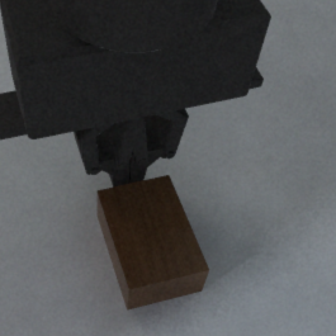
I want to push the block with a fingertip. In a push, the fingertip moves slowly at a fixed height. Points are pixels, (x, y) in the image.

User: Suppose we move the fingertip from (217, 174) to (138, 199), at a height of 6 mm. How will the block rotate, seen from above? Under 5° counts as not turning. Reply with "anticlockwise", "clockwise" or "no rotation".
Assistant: anticlockwise
